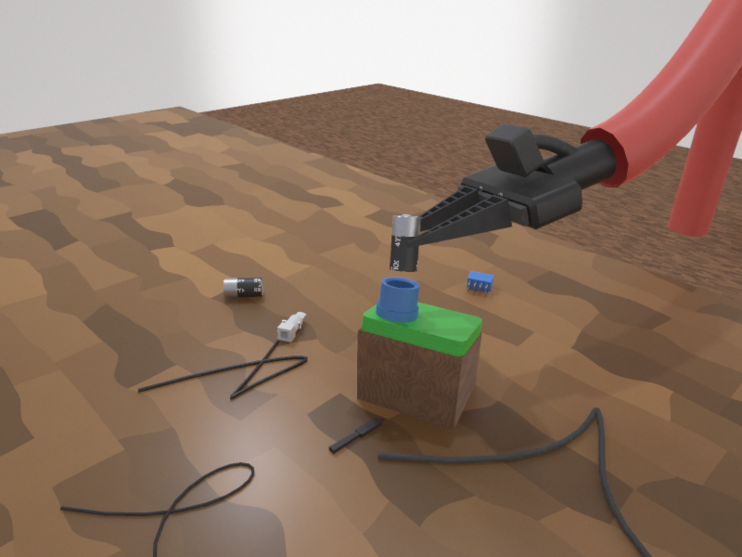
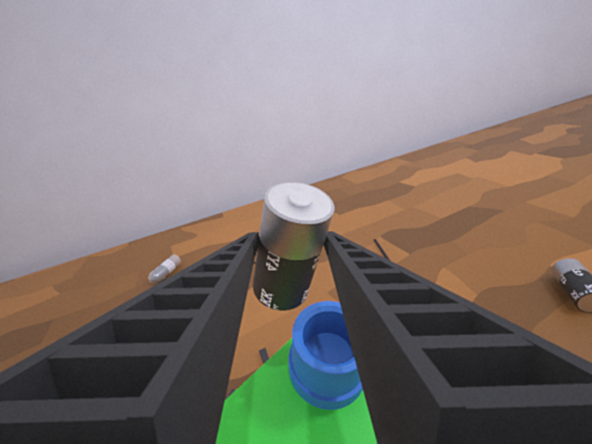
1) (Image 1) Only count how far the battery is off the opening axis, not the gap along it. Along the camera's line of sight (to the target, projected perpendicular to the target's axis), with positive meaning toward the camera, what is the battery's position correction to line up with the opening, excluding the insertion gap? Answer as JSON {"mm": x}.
{"mm": -26.9}
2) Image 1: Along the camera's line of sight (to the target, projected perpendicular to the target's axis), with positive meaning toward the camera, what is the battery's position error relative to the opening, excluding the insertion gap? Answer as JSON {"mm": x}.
{"mm": 26.9}
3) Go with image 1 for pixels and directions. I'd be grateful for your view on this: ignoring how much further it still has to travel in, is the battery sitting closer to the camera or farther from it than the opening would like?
closer
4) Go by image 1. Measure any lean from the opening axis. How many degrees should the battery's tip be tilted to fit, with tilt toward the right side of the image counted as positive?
-4°
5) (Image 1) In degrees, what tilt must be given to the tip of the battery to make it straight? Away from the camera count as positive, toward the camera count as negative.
+9°
